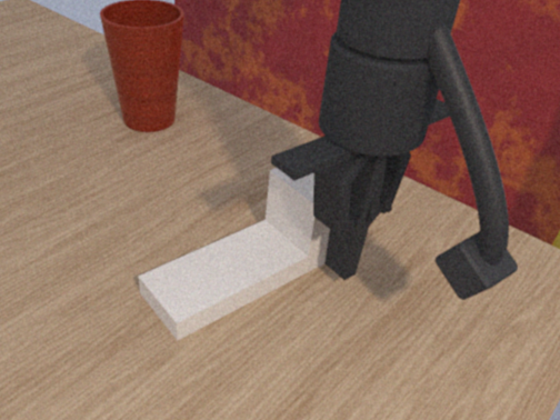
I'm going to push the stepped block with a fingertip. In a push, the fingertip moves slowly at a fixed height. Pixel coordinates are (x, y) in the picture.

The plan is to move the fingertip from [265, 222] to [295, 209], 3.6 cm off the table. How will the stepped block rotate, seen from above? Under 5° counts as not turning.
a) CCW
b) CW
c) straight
c

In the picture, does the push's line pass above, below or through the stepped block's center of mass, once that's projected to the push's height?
Through it

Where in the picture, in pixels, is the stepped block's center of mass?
[282, 233]

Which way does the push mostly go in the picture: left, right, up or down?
right
